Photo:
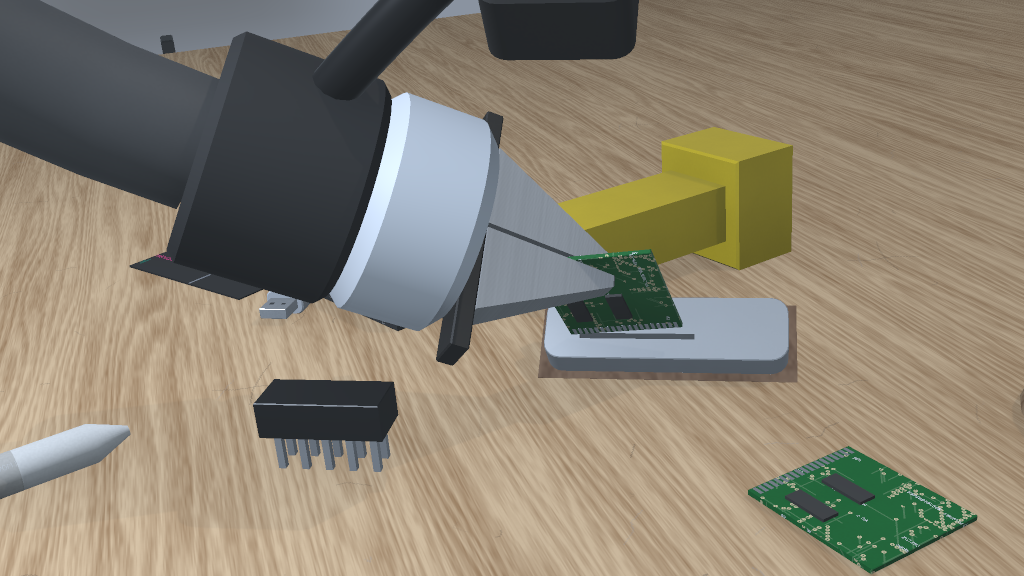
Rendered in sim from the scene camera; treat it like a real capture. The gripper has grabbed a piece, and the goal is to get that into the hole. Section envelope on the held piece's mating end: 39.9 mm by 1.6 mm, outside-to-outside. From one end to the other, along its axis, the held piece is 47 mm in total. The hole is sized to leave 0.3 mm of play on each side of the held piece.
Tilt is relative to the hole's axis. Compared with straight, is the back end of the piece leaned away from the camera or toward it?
Away from the camera
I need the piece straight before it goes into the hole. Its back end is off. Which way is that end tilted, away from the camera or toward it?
Away from the camera.
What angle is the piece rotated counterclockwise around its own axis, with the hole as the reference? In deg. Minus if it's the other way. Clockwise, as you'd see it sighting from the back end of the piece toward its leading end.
0
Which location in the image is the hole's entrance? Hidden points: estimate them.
(636, 336)
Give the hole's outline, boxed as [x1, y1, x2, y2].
[579, 332, 694, 339]
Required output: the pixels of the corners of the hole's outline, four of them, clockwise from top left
(579, 332), (694, 333), (694, 339), (579, 338)
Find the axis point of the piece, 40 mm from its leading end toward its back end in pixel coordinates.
(595, 268)
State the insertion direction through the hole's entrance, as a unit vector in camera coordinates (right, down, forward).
[0.18, 0.52, 0.84]
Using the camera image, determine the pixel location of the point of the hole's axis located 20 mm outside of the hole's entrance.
(631, 307)
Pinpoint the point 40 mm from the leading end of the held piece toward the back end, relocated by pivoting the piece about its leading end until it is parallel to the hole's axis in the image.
(614, 268)
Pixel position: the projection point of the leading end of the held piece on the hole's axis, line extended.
(635, 329)
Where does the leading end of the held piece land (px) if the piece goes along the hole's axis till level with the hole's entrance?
(627, 336)
